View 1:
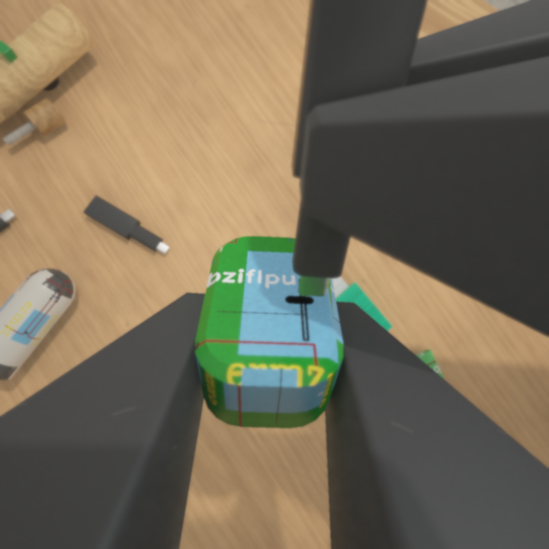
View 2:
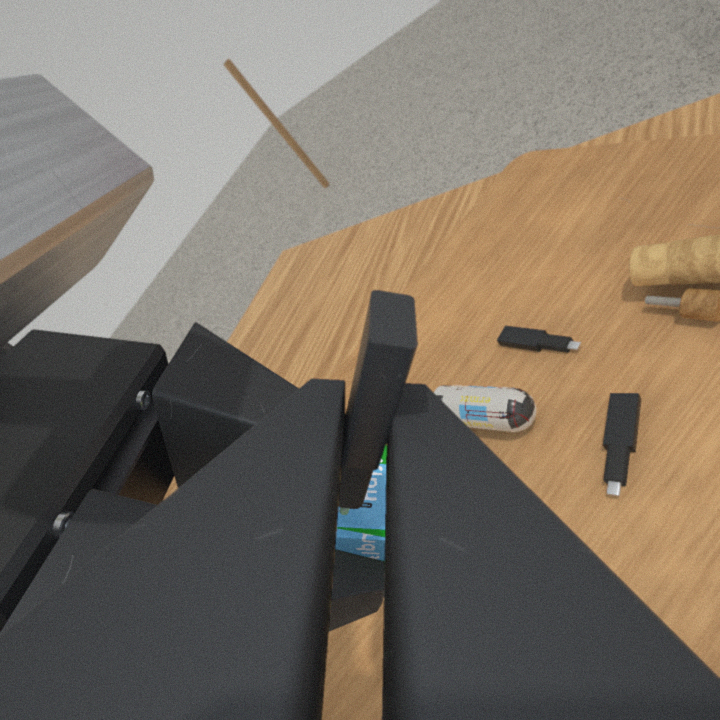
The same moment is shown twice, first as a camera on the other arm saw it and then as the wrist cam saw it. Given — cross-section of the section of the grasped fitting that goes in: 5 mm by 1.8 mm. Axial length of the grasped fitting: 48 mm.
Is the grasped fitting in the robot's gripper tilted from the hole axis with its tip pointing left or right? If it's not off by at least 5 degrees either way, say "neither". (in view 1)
neither
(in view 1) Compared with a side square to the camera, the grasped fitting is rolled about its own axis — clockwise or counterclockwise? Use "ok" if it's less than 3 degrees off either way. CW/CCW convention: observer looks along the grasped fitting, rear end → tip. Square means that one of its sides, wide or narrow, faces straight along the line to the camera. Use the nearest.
Counterclockwise
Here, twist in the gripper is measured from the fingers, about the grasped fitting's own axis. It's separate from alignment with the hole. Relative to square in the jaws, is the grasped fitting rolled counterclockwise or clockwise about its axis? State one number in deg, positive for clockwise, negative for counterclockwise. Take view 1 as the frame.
0
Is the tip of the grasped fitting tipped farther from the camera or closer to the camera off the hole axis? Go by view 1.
Closer
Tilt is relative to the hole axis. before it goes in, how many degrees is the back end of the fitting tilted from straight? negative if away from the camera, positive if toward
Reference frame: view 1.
-8°
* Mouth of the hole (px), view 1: (299, 300)
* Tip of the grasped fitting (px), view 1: (311, 293)
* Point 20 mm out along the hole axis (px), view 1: (313, 202)
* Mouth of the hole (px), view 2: (345, 501)
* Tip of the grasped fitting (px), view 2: (344, 504)
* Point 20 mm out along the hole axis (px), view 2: (345, 438)
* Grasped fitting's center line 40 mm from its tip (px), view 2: (381, 360)
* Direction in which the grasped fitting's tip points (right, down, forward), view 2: [-0.16, 0.73, 0.66]
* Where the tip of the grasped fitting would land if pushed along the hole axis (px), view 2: (344, 509)
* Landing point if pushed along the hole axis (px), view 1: (310, 300)
